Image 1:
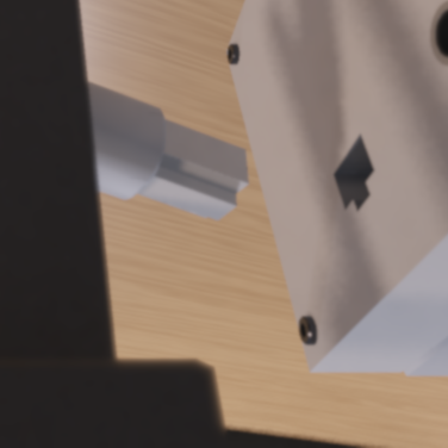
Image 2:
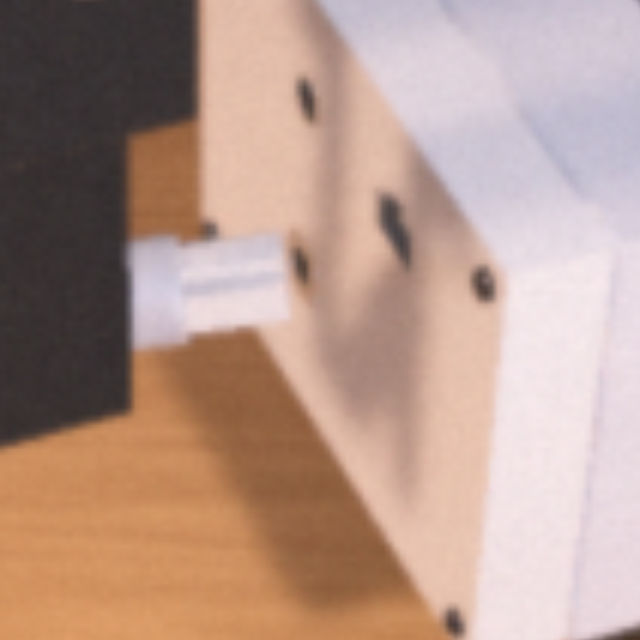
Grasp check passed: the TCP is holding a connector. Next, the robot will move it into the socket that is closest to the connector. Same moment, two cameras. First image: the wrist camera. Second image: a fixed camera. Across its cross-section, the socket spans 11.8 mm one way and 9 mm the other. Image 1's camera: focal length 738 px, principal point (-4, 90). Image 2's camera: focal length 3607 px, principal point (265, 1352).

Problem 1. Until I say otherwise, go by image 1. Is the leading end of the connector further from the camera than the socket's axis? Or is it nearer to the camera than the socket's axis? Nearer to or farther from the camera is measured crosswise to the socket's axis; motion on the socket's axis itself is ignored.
Further
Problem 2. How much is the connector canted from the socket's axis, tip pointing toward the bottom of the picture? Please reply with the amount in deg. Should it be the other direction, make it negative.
18
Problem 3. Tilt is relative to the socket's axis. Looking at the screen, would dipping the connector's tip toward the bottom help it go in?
No
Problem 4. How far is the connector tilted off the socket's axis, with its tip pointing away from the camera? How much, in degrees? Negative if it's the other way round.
13
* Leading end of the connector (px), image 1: (226, 184)
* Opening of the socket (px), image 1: (352, 172)
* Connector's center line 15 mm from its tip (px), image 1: (143, 154)
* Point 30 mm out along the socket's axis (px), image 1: (161, 172)
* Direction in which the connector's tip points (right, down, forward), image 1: [0.92, 0.34, 0.18]
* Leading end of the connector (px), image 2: (284, 275)
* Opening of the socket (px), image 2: (393, 229)
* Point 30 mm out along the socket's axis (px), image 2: (205, 280)
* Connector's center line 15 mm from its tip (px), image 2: (182, 289)
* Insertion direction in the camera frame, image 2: [0.92, -0.32, 0.23]
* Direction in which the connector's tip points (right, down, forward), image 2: [0.99, -0.11, -0.09]
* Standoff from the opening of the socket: 19 mm
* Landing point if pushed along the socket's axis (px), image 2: (403, 243)
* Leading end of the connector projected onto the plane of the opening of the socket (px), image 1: (345, 184)
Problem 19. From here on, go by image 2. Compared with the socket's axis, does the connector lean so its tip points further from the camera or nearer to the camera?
Nearer
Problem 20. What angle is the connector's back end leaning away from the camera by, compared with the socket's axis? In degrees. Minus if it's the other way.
21
